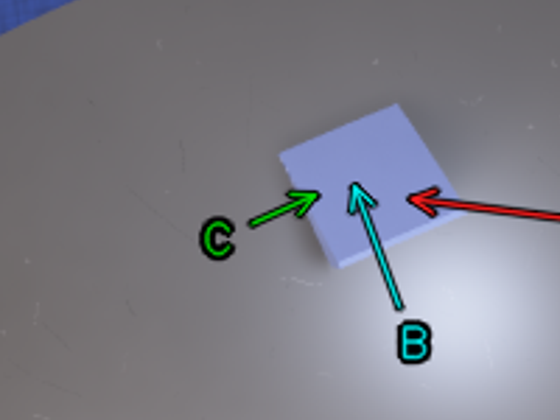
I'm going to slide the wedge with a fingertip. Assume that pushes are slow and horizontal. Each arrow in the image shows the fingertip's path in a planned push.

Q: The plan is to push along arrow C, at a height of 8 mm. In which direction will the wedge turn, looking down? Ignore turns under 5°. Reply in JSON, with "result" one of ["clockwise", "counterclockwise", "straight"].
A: {"result": "clockwise"}
